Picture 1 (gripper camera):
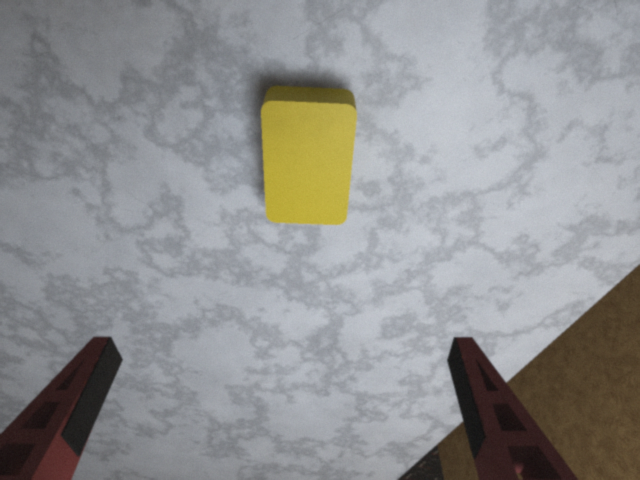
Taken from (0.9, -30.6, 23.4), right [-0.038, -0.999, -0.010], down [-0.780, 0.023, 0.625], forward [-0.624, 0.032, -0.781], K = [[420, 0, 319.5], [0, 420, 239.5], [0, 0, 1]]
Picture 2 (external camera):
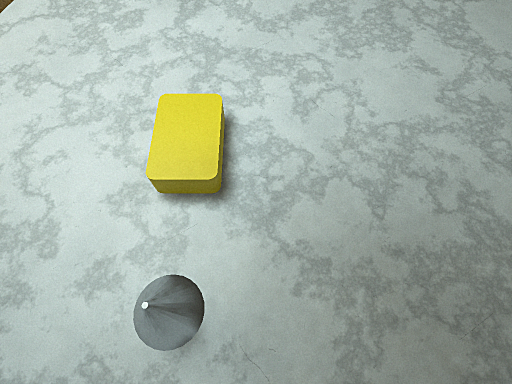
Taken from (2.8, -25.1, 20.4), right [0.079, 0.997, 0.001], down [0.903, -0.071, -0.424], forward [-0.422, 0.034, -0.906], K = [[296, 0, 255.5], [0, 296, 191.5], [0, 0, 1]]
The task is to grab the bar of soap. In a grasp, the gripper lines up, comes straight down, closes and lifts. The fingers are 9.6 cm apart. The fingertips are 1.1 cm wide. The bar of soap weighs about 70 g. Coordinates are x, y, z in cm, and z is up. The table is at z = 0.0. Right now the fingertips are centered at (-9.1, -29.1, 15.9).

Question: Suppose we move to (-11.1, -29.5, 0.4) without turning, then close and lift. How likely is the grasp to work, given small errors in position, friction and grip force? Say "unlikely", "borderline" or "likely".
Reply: likely

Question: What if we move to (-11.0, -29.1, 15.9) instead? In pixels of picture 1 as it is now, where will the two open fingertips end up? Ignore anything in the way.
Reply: (137, 385) and (440, 386)

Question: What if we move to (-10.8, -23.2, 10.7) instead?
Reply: (42, 271) and (272, 271)
